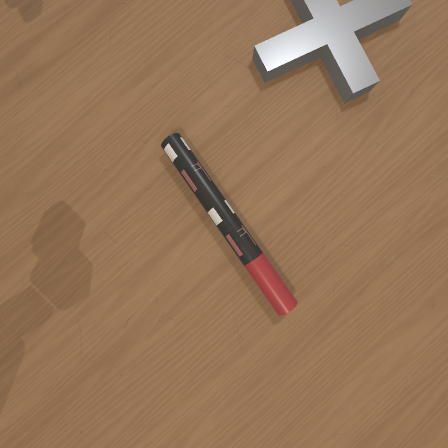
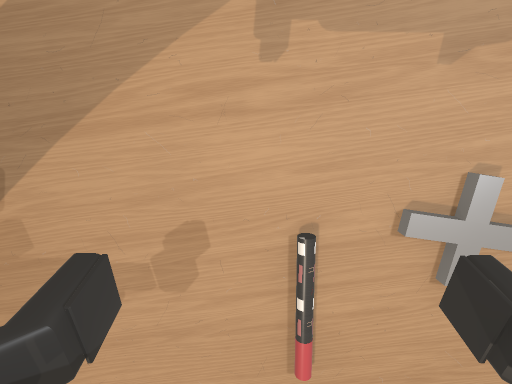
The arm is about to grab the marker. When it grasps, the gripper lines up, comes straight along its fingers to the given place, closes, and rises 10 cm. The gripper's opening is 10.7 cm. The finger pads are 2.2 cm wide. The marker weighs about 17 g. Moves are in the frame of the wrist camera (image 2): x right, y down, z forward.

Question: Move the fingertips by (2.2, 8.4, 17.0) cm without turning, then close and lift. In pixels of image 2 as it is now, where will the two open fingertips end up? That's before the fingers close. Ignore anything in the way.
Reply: (230, 314) and (347, 315)

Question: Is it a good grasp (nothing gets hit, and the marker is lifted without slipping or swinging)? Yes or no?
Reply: Yes

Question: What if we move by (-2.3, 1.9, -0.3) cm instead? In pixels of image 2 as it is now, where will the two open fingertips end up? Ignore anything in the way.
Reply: (35, 343) and (379, 344)

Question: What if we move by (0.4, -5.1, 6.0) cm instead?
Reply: (178, 148) and (378, 150)
